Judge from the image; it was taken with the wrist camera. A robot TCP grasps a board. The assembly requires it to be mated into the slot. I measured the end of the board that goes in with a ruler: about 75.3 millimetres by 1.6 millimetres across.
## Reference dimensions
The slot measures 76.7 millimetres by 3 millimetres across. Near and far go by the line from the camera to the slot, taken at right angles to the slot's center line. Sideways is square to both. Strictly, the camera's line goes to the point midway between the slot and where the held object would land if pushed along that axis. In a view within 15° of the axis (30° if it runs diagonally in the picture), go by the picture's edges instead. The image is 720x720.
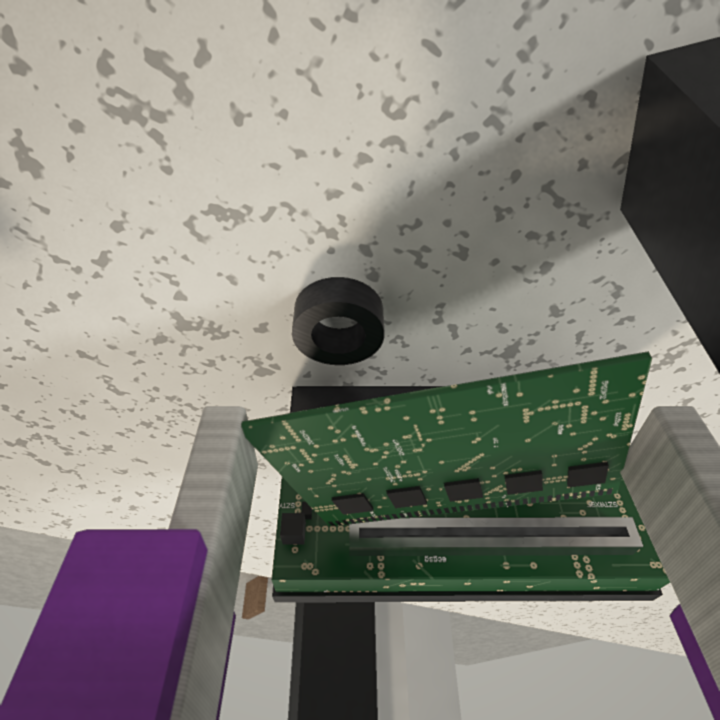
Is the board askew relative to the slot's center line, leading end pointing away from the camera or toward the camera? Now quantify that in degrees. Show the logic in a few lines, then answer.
Leading end at (463, 508)
50 mm back along its center line: (430, 411)
If it were straight, that would be at (508, 398)
The difference has a component of 37.6 px toward the camera
At about 4.25 px/mm, that's 37.6 / 4.25 = 8.8 mm
Its back end leans asin(8.8 / 50) = 10° that way, so its leading end points away from the camera
So: away, 10 degrees

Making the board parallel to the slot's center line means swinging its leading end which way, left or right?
left
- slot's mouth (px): (493, 532)
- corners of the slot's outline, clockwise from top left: (360, 527), (625, 526), (628, 536), (360, 537)
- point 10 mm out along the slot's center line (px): (501, 518)
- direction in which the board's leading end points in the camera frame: [0.29, 0.60, 0.75]
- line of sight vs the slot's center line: 26 degrees
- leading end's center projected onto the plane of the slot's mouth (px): (456, 528)
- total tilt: 17 degrees
